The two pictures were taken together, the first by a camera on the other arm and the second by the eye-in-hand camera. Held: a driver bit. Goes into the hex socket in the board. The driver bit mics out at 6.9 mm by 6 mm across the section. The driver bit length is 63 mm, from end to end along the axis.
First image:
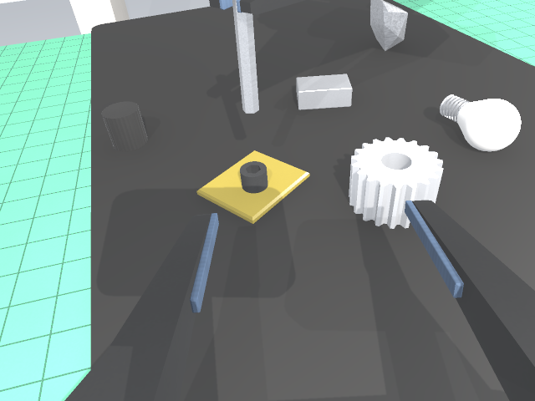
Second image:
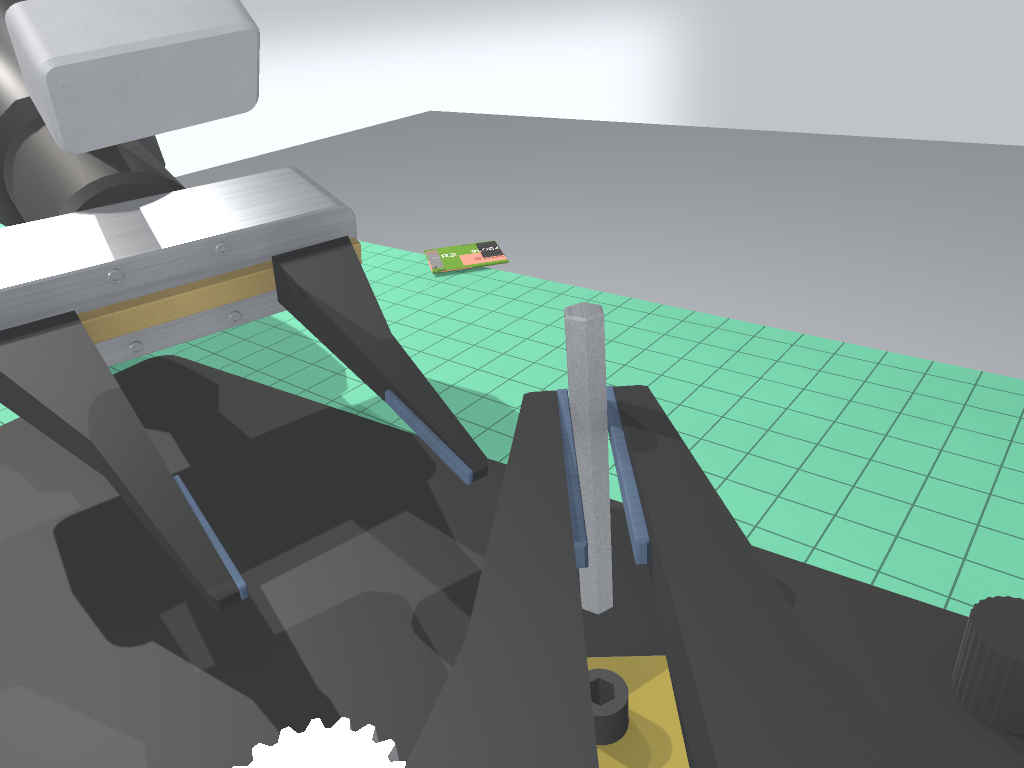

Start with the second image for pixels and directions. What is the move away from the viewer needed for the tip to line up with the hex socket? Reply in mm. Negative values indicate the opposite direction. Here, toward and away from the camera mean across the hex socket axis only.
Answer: +3

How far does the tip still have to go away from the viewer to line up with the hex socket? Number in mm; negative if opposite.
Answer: +3

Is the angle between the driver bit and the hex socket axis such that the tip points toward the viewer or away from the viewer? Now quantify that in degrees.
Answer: Away, 1.3°

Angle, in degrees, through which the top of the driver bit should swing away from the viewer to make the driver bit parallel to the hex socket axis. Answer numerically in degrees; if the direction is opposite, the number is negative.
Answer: +1.3

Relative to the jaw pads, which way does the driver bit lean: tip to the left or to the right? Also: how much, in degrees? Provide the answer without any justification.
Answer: Right, 0.7°
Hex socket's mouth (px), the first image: (253, 169)
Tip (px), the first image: (251, 110)
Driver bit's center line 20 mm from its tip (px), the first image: (247, 63)
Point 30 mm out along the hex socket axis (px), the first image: (246, 109)
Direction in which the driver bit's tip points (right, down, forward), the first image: [0.05, 0.77, 0.64]
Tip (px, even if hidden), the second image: (596, 602)
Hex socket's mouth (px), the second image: (599, 691)
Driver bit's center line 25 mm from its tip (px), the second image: (592, 501)
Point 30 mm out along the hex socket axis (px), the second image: (596, 586)
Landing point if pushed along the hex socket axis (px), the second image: (599, 701)
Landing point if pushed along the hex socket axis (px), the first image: (257, 166)
